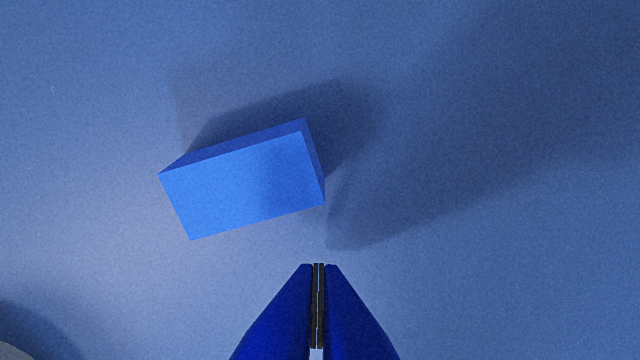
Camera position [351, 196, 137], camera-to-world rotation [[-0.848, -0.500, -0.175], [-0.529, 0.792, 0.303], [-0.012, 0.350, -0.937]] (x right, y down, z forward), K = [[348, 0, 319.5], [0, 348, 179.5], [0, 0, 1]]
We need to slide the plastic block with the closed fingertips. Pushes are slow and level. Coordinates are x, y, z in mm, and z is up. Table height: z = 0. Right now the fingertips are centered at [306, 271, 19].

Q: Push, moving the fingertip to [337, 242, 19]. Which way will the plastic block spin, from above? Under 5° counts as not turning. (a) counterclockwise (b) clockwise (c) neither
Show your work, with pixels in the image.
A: The push goes from [318, 279] to [287, 185].
In the image, it goes mostly up.
The center of mass is at [249, 177]. Projected to the push's height, it's at [245, 182].
The push's line passes right of the center of mass.
Pushing up, right of the center of mass, turns it counterclockwise.
Answer: a
